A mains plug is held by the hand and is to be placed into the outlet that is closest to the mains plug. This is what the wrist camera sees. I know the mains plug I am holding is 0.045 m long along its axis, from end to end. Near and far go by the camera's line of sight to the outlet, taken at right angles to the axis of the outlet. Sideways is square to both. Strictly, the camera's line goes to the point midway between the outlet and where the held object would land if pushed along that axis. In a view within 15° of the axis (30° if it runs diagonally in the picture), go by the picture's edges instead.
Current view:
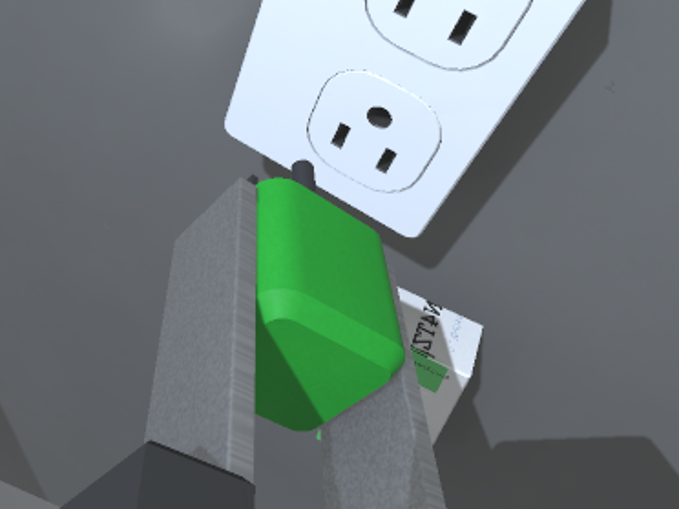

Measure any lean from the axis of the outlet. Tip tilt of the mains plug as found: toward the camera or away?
As found, the tip is tilted 10° away from the camera.
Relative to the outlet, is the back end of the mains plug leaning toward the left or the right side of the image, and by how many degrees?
Toward the right side, 25 degrees
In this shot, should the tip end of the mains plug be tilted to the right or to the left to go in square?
It should be tilted to the right.
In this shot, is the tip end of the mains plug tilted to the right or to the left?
It's tilted to the left.
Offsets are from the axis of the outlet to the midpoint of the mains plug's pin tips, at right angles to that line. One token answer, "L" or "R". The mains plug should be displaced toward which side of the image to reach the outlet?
R
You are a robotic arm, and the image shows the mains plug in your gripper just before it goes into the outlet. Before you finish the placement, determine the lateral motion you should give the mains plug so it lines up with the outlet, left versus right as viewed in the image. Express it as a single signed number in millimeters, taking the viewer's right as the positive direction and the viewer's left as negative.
+10 mm
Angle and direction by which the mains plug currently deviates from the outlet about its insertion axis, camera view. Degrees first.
22° clockwise
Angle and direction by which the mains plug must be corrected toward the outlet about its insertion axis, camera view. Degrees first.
22° counterclockwise
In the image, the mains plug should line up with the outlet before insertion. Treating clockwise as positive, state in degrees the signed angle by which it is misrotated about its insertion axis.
+22°
